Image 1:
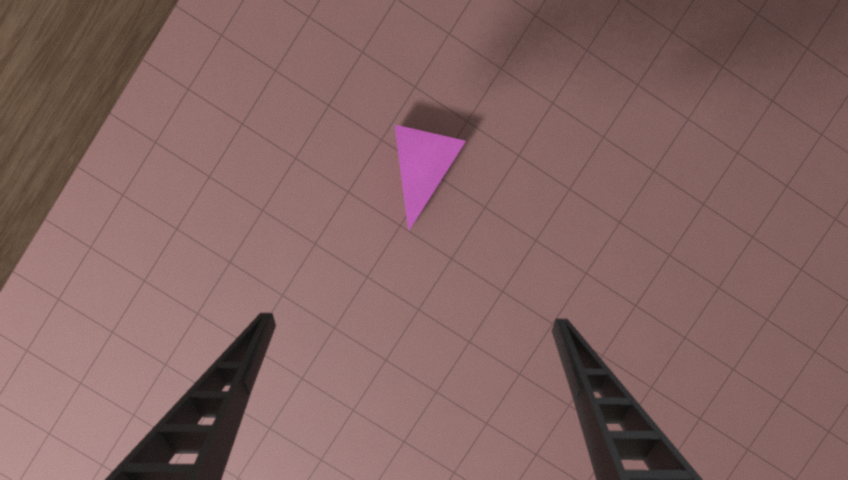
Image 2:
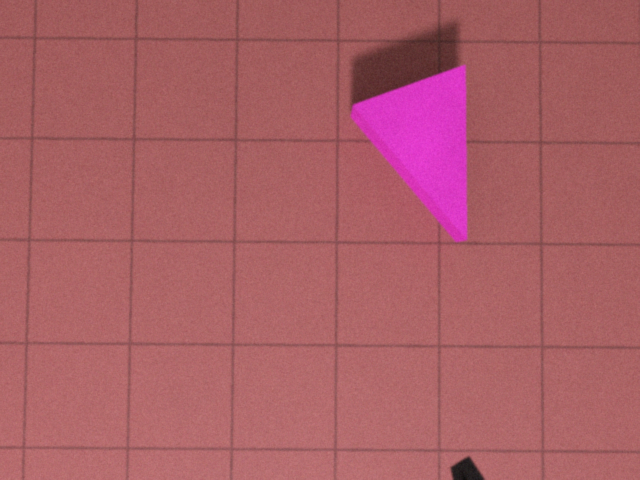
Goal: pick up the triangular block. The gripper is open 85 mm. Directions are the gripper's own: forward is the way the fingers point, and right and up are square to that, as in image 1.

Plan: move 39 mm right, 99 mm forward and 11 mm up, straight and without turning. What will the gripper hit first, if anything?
Nothing

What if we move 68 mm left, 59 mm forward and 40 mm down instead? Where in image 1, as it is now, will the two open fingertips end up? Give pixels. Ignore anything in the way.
[184, 278] and [363, 282]

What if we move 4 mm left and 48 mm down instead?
[290, 405] and [514, 409]
